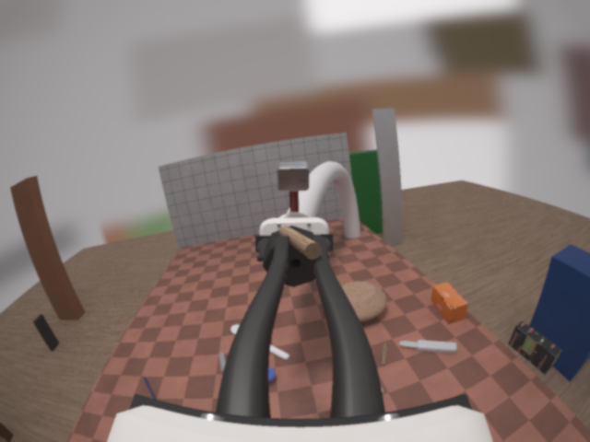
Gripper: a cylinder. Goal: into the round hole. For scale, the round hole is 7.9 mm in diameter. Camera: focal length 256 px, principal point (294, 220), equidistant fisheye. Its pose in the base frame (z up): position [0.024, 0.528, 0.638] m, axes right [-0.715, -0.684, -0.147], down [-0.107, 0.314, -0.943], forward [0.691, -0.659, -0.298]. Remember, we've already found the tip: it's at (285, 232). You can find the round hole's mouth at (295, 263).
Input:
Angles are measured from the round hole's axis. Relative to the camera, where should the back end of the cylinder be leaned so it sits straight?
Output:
Away from the camera
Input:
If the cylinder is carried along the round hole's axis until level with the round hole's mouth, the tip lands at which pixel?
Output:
(285, 224)
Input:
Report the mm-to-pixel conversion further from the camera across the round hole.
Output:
1.1
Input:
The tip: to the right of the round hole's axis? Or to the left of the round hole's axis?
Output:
left
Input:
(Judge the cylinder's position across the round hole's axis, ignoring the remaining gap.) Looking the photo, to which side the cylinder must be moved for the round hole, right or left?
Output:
Right
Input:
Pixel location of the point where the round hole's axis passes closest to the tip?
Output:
(296, 271)
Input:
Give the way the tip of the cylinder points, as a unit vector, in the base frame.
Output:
[0.87, -0.47, -0.12]
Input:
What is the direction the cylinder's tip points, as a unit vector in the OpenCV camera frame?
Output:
[-0.28, -0.13, 0.95]
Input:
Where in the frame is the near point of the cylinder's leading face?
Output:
(284, 226)
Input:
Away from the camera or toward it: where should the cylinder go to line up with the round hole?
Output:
Away from it
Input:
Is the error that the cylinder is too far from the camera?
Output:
No
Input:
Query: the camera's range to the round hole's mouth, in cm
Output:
18.2 cm
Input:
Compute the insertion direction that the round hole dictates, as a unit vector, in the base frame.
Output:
[0.67, -0.72, 0.21]
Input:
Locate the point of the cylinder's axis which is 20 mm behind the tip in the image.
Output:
(294, 238)
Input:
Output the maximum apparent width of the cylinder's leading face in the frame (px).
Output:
12 px
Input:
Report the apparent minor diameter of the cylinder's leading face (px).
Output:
12 px
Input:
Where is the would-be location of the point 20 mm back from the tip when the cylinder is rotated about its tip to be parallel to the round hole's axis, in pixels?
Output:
(284, 251)
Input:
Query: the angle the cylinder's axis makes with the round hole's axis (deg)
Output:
27°
